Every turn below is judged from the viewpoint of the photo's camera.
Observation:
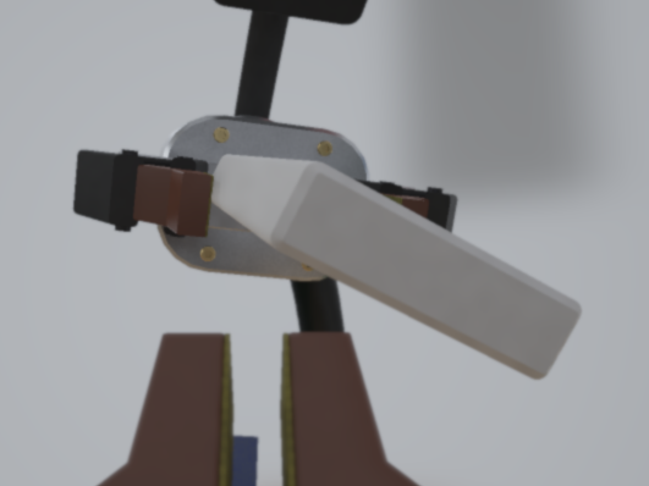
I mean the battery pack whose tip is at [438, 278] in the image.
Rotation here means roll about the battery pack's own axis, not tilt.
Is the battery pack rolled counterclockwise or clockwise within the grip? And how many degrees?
Clockwise, 20°
